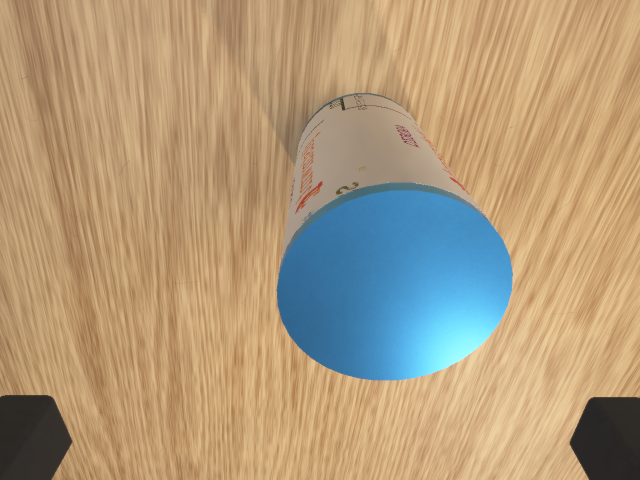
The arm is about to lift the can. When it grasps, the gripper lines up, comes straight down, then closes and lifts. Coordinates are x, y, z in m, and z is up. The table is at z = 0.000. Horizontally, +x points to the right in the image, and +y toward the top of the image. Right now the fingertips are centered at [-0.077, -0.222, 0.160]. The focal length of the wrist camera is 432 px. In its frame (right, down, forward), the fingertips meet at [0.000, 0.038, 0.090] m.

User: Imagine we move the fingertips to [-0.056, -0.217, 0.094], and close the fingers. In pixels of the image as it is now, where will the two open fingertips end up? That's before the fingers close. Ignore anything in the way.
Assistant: [226, 241] and [545, 242]

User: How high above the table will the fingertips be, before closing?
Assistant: 0.094 m

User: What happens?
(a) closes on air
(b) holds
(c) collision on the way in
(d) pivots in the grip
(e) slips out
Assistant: b

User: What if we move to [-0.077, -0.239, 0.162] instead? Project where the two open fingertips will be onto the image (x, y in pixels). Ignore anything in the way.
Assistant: [84, 475] and [557, 477]

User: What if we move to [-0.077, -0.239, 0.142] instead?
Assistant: [119, 404] and [522, 405]

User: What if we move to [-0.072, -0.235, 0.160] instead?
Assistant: [107, 459] and [583, 461]

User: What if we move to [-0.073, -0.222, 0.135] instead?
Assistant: [133, 336] and [545, 337]

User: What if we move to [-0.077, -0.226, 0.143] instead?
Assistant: [104, 371] and [537, 373]

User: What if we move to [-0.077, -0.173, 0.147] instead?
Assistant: [24, 173] and [617, 174]
